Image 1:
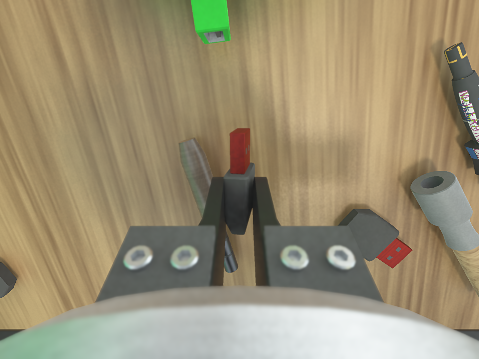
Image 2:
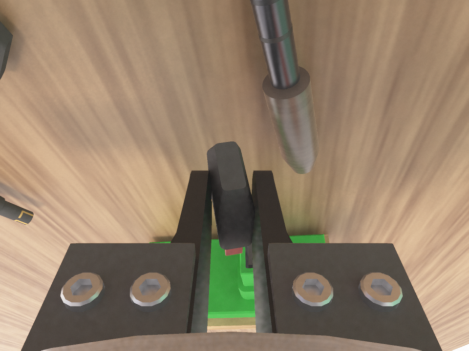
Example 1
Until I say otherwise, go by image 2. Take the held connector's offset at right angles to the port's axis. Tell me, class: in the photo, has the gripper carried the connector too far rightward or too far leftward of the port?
It has carried it too far leftward.
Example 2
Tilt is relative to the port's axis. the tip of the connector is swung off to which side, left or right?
left
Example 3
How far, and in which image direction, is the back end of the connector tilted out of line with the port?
6° to the right
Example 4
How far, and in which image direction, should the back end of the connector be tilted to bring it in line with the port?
6° to the left
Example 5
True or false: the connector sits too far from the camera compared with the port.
False
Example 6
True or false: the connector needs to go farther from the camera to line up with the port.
True
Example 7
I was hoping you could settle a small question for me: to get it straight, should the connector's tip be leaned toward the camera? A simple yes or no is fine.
Yes
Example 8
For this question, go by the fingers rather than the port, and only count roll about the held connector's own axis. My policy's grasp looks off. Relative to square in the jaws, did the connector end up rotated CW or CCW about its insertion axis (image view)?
CCW
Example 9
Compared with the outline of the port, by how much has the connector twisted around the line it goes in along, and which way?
Anticlockwise, 10°.
